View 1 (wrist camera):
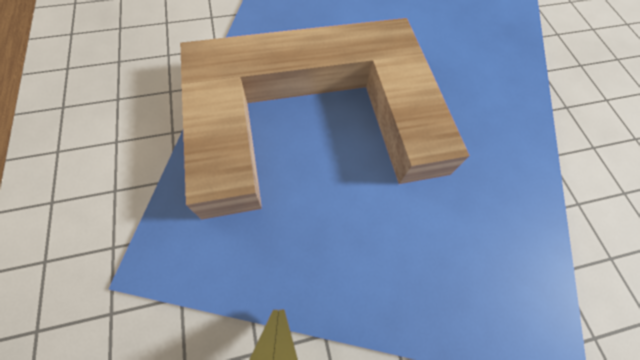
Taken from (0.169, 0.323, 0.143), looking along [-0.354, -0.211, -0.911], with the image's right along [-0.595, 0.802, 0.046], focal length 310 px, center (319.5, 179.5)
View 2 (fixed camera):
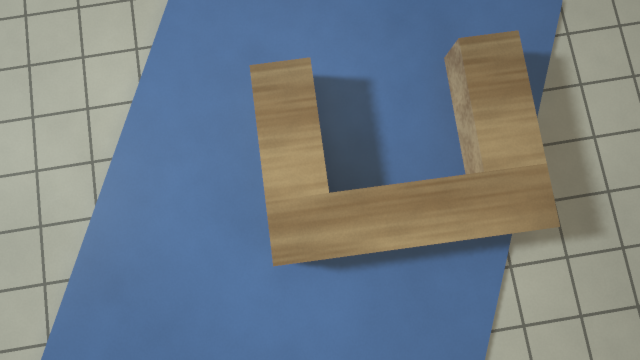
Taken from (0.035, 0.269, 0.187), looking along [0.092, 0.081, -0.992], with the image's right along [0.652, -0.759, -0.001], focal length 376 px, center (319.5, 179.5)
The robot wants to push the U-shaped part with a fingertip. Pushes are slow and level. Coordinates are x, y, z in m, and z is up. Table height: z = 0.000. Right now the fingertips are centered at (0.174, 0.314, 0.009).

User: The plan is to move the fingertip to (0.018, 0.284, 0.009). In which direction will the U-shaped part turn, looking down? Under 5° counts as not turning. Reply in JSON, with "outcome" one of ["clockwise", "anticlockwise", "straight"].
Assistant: {"outcome": "anticlockwise"}

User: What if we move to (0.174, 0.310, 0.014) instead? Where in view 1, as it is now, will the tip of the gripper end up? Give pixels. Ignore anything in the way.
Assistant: (269, 307)
